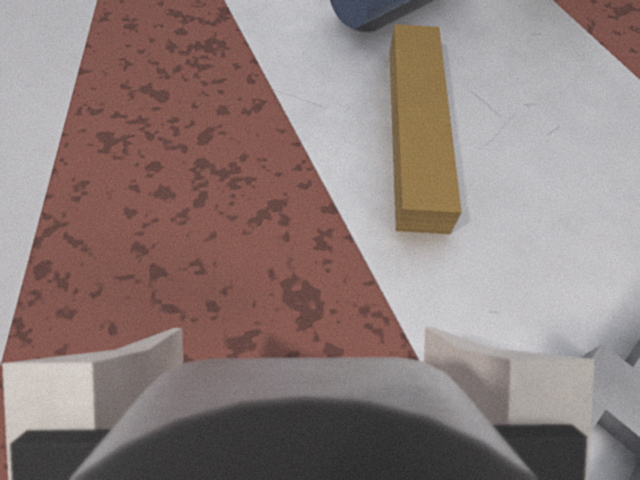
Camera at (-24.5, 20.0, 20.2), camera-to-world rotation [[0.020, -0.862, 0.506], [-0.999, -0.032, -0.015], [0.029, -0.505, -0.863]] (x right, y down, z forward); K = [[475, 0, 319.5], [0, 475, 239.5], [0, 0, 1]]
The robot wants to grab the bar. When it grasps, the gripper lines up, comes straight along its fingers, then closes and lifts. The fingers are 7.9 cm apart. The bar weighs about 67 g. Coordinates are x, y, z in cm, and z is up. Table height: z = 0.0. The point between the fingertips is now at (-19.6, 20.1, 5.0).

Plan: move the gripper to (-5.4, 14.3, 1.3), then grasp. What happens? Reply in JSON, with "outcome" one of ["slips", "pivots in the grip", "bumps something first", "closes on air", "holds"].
{"outcome": "holds"}

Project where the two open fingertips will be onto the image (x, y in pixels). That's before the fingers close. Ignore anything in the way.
(349, 117) and (492, 118)

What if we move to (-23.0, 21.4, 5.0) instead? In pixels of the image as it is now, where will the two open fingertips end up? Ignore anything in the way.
(120, 460) and (393, 456)

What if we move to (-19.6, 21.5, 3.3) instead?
(154, 360) and (375, 359)

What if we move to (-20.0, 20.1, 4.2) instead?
(186, 364) and (419, 362)

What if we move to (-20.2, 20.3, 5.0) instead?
(174, 363) and (420, 361)

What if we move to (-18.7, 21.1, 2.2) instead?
(177, 344) and (381, 343)
